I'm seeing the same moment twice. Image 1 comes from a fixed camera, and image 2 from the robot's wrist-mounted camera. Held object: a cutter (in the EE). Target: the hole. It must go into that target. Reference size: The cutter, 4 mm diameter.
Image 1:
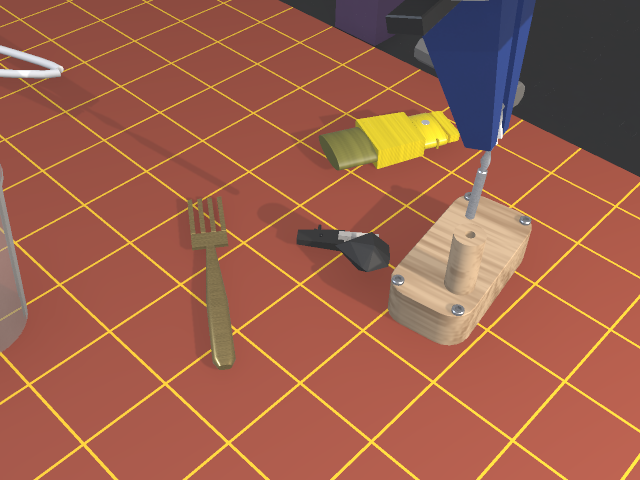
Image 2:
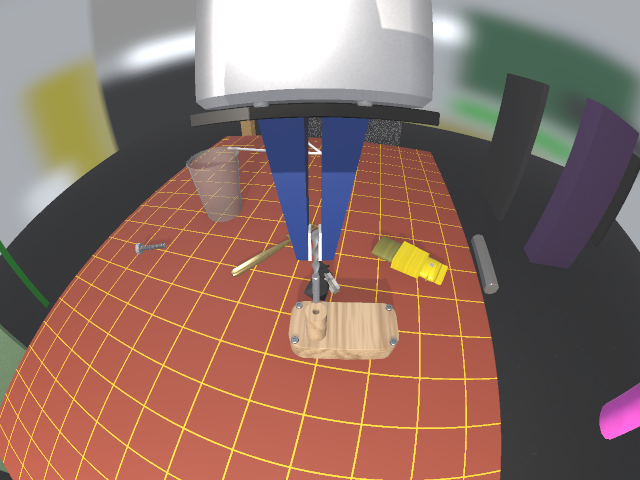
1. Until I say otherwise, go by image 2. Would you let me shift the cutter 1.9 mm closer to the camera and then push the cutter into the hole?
Not yet. Swing the cutter's back end 3 degrees farther from the camera, pivoting on its leading end. Then make that move, and slide it straight in.
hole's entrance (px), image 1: [470, 234]
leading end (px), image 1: [469, 216]
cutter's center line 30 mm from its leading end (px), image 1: [484, 162]
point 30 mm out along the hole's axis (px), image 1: [481, 181]
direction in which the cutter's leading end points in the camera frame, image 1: [-0.07, 0.70, 0.71]
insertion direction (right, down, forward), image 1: [-0.03, 0.72, 0.69]
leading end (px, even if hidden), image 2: [316, 301]
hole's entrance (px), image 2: [316, 311]
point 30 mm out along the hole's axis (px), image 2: [315, 283]
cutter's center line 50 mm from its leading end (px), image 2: [315, 245]
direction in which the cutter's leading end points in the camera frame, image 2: [0.00, 0.71, 0.71]
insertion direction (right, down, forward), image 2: [0.00, 0.74, 0.67]
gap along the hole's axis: 9.4 mm
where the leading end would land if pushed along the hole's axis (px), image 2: [316, 309]
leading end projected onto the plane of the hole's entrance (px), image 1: [466, 232]
